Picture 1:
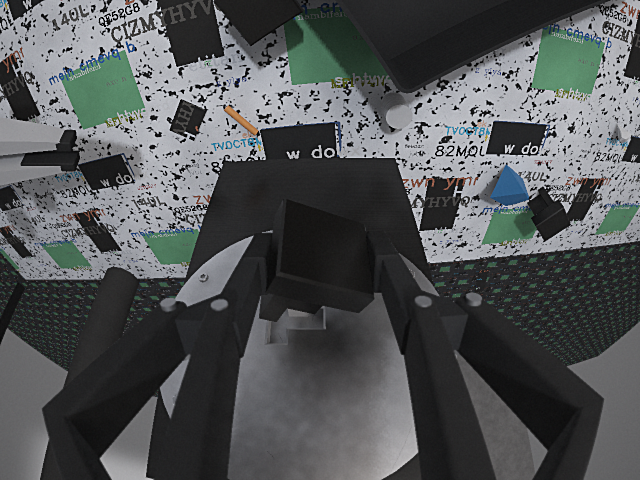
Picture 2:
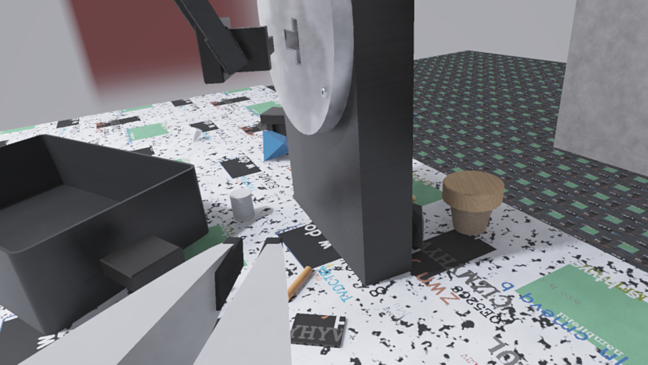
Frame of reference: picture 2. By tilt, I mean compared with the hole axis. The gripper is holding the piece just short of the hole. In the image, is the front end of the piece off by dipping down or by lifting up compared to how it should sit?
down
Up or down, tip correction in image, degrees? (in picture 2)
Up 4°
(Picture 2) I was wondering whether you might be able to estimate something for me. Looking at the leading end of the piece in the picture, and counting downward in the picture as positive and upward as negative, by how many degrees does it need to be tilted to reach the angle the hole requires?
-4°
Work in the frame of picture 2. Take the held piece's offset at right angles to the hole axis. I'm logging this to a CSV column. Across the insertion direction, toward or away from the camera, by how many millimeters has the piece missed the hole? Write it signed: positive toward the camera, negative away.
2.1
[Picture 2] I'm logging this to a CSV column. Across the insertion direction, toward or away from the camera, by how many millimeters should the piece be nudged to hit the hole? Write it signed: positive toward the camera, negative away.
-2.1
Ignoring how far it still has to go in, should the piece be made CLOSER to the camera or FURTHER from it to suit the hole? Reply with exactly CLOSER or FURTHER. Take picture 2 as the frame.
FURTHER
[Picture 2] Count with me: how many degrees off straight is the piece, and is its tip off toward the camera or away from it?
25 degrees, toward the camera.
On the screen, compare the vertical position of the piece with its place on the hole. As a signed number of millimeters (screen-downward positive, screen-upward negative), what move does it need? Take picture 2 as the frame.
-1.6 mm
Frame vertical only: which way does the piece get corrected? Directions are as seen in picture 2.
Toward the top
